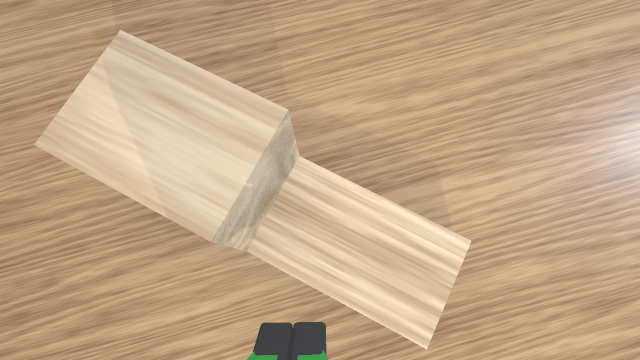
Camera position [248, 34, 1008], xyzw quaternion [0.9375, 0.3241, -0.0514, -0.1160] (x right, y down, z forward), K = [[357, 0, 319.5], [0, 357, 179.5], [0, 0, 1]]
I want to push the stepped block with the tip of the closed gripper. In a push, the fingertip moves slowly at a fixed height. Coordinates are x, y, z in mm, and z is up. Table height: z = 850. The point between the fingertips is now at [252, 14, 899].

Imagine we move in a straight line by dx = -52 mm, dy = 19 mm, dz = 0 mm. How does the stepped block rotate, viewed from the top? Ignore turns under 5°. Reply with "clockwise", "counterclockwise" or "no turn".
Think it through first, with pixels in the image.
The push goes from [293, 337] to [204, 178].
In the image, it goes mostly up.
The center of mass is at [242, 183]. Projected to the push's height, it's at [225, 165].
The push's line passes left of the center of mass.
Pushing up, left of the center of mass, turns it clockwise.
Answer: clockwise
